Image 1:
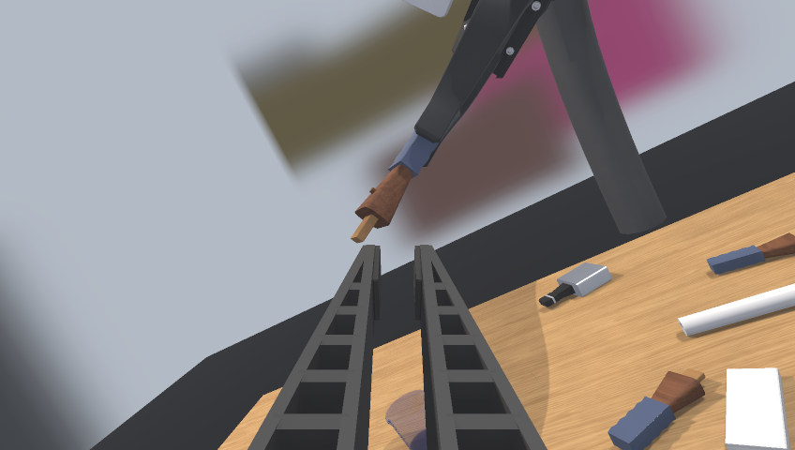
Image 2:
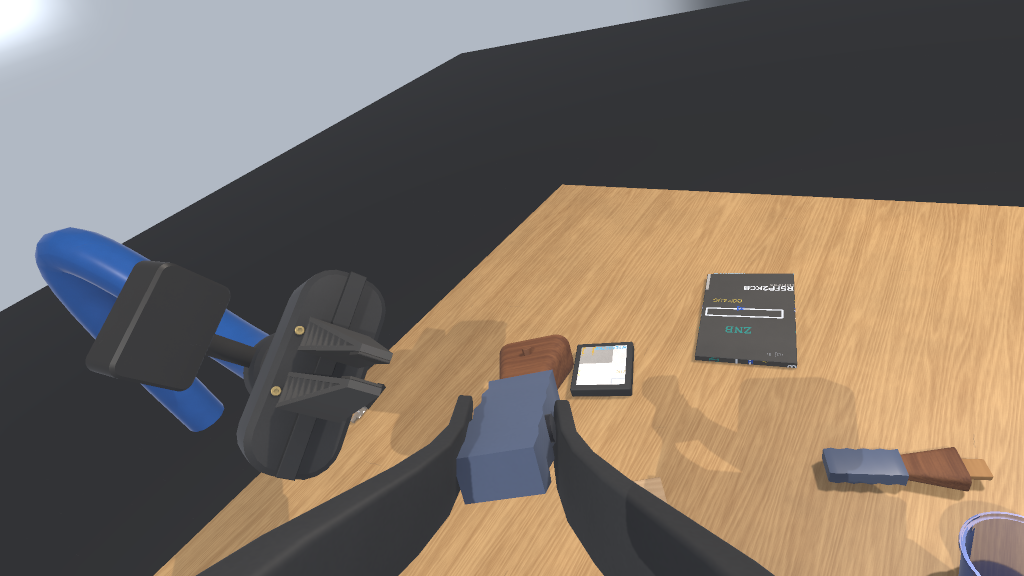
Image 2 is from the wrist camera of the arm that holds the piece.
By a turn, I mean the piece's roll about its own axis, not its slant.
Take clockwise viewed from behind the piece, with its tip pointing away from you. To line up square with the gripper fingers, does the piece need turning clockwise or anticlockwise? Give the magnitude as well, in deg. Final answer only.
16.8° clockwise
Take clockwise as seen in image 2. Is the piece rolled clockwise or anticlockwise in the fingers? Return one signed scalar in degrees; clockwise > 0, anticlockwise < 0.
-16.8
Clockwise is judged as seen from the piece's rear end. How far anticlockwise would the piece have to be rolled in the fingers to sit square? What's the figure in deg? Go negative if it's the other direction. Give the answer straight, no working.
-16.8
